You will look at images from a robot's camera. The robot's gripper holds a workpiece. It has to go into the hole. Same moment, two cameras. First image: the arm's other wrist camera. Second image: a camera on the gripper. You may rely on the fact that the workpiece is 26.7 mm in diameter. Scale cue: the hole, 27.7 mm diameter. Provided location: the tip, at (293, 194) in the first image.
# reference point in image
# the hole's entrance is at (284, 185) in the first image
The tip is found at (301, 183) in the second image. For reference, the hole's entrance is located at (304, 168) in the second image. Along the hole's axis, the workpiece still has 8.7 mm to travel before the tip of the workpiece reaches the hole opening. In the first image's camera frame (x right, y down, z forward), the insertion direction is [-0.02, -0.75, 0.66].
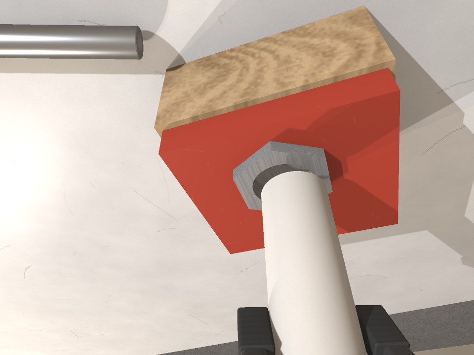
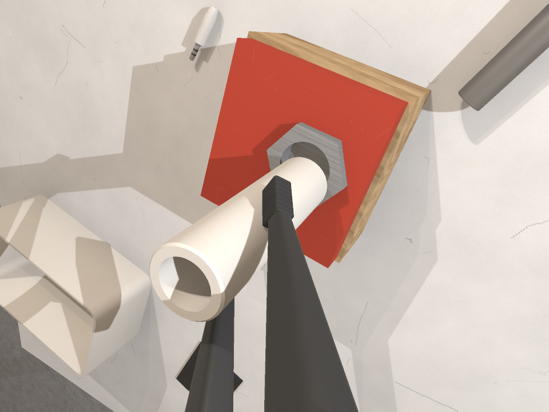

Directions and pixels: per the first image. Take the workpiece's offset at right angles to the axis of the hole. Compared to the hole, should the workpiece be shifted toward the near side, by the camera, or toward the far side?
Toward the far side, 4.2 mm.
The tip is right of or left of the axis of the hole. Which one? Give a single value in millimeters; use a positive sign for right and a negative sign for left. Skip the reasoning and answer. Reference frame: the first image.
3.4
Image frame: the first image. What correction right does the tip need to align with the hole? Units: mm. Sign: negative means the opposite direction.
-3.4
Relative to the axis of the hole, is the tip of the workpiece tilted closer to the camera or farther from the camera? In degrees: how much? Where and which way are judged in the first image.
3.6° farther
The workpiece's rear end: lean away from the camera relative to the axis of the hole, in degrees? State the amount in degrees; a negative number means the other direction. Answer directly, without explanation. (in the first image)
-3.6
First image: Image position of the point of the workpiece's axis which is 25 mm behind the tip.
(301, 245)
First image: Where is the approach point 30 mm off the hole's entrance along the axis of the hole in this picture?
(292, 245)
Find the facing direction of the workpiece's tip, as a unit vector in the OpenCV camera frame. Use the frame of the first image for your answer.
[0.00, -0.71, 0.70]
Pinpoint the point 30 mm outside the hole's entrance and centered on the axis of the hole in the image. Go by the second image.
(277, 185)
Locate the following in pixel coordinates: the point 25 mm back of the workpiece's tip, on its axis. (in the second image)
(280, 200)
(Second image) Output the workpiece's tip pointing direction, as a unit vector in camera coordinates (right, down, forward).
[0.41, -0.35, 0.84]
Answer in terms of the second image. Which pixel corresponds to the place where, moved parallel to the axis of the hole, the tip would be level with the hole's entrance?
(307, 178)
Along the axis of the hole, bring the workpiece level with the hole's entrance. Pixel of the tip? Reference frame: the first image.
(291, 178)
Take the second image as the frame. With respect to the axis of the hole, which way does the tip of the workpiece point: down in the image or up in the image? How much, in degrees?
1.4° up
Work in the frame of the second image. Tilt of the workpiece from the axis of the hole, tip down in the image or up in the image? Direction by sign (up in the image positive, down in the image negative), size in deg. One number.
1.4
